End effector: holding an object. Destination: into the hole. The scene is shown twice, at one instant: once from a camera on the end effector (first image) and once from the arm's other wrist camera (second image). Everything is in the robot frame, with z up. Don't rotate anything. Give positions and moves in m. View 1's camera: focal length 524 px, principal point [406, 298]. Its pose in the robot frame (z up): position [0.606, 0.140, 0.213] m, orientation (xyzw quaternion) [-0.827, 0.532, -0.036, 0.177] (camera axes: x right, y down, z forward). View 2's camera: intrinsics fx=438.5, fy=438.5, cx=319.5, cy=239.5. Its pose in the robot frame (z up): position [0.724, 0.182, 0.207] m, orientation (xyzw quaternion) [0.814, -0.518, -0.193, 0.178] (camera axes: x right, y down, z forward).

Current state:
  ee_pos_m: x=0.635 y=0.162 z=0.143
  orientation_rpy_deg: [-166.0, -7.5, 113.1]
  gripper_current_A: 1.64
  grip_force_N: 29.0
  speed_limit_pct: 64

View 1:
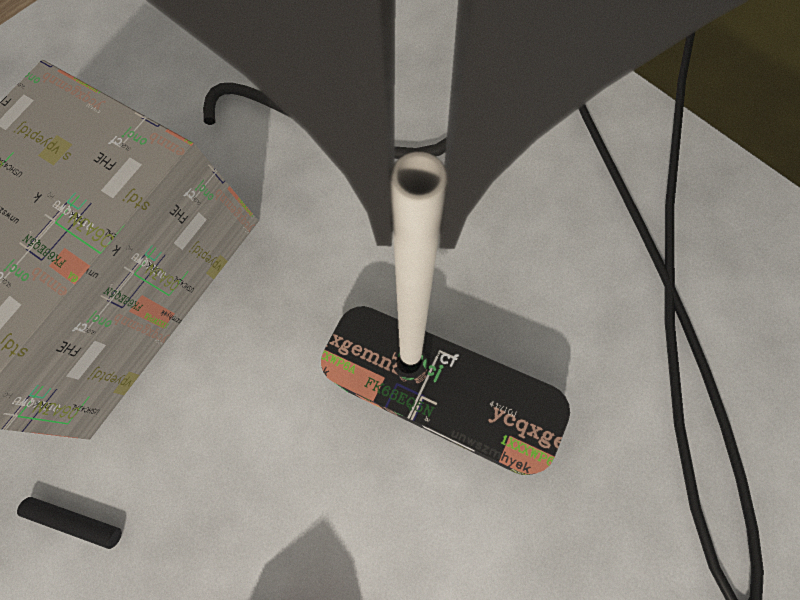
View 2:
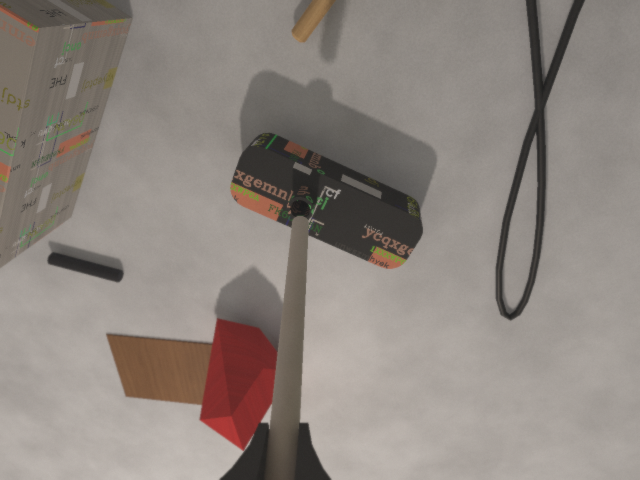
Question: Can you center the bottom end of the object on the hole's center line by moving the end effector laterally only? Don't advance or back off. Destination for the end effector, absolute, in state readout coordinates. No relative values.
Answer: x=0.635 y=0.164 z=0.143
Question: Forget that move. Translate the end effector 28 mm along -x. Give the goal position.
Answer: x=0.607 y=0.162 z=0.143
